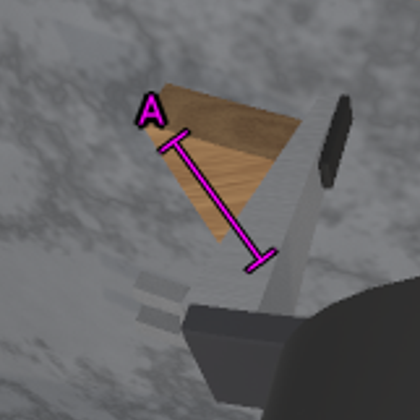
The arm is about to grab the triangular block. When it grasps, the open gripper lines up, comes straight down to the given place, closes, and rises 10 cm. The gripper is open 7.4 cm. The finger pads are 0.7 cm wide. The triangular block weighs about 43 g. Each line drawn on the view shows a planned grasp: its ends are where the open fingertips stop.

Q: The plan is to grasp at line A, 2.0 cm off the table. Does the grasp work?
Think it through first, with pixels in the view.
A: Open fingertips: (173, 141) and (261, 260)
Way in: a finger hits the triangular block at (159, 151).
Answer: No.
